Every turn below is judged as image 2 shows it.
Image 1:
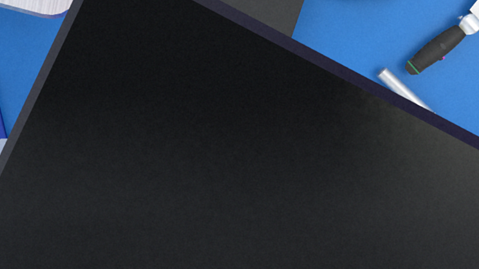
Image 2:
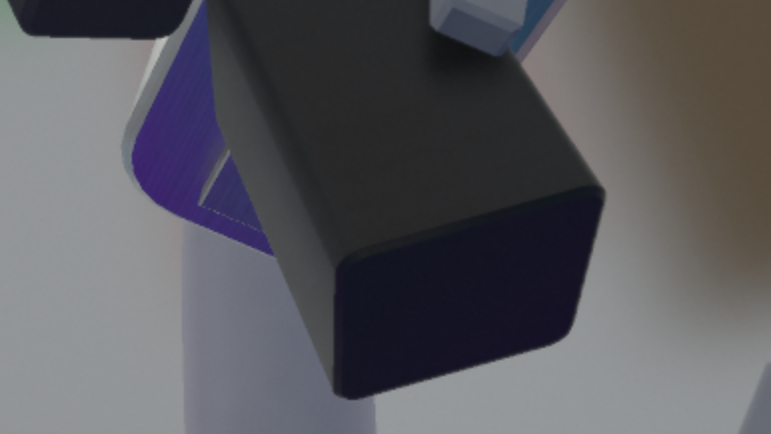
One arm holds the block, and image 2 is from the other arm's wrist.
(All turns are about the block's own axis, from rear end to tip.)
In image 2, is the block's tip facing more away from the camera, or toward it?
toward
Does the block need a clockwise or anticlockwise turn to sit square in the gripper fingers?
clockwise
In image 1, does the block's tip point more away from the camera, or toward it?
away
